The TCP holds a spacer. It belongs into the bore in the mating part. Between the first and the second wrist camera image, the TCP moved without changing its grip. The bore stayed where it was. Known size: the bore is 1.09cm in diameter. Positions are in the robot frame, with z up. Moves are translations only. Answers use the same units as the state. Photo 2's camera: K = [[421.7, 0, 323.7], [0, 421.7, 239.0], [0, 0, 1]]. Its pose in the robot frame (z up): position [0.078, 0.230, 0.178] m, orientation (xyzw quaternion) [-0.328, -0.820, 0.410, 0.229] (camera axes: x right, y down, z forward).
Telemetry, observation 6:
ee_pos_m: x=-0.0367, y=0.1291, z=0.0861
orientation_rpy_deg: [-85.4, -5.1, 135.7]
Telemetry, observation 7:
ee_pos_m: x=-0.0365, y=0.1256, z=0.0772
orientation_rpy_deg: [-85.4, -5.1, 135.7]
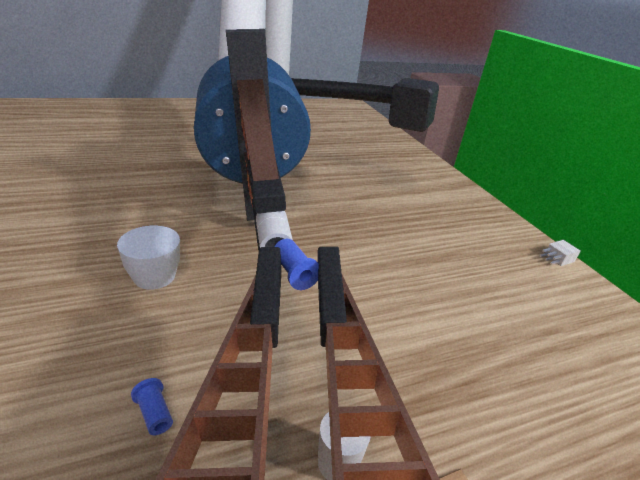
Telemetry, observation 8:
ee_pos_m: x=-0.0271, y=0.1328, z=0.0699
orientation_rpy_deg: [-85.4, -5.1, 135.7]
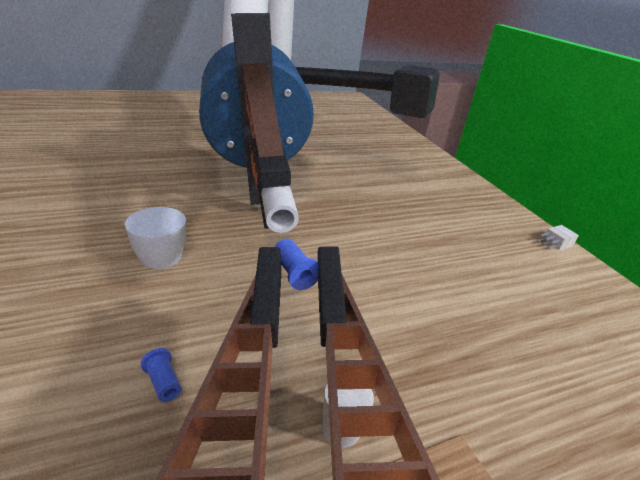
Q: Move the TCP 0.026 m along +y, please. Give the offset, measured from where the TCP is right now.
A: x=0.0000, y=0.0260, z=0.0000

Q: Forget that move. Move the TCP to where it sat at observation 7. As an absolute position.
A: x=-0.0365, y=0.1256, z=0.0772

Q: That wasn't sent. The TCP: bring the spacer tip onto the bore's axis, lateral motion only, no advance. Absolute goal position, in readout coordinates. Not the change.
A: x=-0.0273, y=0.1331, z=0.0770
